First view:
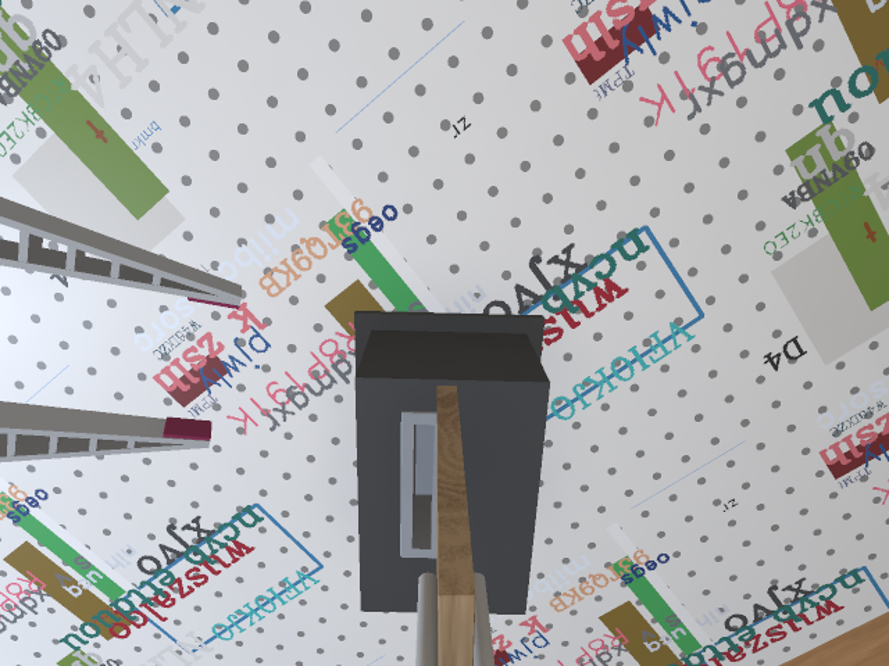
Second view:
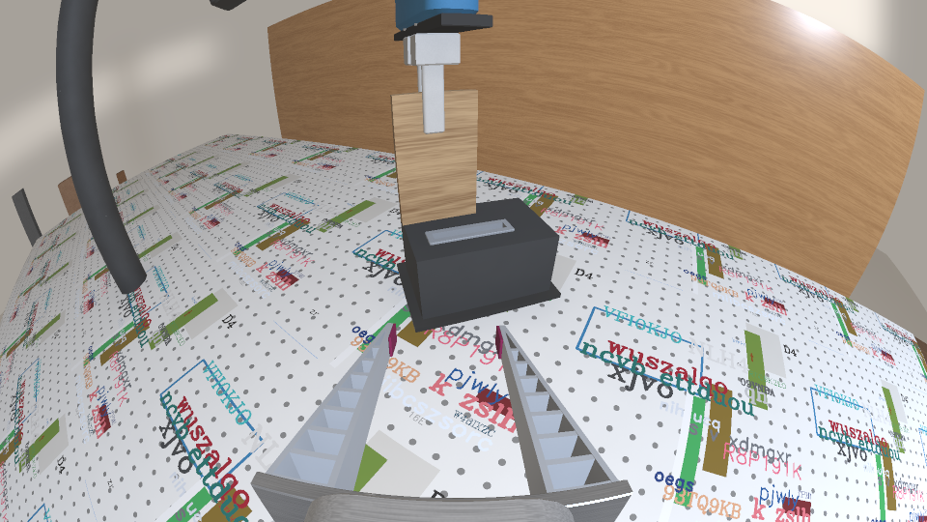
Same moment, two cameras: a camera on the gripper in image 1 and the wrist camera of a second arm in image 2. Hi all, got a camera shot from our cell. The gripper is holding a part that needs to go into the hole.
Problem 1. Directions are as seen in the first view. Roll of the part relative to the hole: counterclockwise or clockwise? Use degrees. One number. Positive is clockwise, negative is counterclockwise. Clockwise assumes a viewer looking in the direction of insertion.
-2

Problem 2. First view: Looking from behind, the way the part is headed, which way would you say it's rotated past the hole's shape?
Counterclockwise.

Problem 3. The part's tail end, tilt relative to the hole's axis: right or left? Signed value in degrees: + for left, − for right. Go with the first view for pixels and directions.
0

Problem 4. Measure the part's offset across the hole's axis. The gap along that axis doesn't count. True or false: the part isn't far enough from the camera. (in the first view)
True

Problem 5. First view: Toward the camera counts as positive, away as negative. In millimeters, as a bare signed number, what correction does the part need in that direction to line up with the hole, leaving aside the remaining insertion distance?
-21

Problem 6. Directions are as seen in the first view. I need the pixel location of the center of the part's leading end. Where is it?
[446, 456]

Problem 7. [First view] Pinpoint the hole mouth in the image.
[422, 489]

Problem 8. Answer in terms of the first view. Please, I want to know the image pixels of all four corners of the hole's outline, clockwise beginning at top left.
[413, 424], [434, 425], [431, 549], [412, 548]

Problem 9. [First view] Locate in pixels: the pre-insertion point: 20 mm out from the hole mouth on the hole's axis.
[421, 523]

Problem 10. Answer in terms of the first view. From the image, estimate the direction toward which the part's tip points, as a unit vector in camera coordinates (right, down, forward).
[0.00, -0.33, 0.94]

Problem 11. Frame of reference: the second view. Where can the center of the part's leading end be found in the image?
[438, 217]

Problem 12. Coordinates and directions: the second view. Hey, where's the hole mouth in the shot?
[470, 230]

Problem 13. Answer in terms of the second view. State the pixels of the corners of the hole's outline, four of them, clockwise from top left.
[432, 233], [502, 222], [506, 227], [434, 239]

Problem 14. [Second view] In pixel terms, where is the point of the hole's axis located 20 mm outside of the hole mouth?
[470, 206]

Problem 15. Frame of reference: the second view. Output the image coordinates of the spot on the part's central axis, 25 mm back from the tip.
[437, 185]

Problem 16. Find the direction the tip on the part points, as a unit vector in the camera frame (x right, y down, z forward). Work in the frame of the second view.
[0.00, 0.81, 0.58]

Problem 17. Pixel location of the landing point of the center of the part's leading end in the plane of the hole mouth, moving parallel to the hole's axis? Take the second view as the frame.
[439, 229]

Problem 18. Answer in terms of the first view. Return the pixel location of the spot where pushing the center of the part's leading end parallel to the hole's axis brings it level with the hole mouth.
[445, 441]

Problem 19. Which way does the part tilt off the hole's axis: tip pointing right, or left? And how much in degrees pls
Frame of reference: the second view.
0°
